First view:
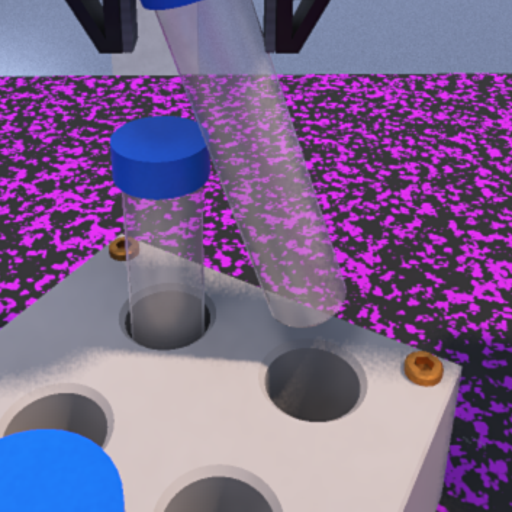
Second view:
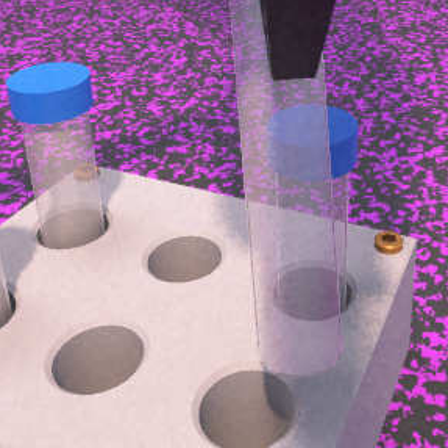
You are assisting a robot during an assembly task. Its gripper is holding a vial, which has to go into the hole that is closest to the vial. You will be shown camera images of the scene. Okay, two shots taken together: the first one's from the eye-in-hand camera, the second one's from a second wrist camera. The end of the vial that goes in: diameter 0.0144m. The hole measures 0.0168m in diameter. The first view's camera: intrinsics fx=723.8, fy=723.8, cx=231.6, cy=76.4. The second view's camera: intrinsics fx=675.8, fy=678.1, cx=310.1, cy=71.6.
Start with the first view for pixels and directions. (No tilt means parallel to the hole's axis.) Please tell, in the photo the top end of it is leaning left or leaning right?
left
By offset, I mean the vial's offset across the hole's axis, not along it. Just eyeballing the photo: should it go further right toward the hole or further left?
It should go further right.
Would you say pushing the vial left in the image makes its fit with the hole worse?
Yes
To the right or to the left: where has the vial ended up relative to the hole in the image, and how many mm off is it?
To the left, 1 mm
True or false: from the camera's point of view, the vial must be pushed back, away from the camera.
False
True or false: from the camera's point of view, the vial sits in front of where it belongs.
False
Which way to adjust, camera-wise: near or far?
Near.
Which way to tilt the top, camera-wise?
Away from the camera.
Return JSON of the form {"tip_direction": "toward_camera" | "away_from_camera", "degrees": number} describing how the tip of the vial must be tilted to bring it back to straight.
{"tip_direction": "toward_camera", "degrees": 4}
